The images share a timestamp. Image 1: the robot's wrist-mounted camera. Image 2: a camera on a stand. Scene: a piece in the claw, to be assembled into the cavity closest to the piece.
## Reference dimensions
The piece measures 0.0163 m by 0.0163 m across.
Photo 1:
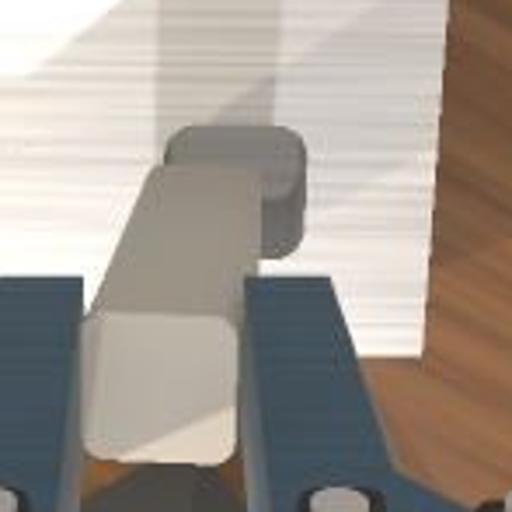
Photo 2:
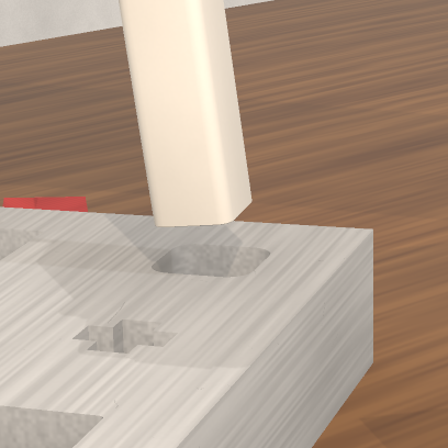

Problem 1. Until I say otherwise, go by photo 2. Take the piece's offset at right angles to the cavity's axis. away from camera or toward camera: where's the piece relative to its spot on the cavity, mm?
toward camera, 4.3 mm
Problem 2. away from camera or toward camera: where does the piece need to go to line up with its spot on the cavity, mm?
away from camera, 4.3 mm
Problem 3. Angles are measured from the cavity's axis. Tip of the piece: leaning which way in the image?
Right
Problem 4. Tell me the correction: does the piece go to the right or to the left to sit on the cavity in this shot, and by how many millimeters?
To the right, 1.2 millimeters
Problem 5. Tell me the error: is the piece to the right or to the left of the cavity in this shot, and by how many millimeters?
To the left, 1.2 millimeters
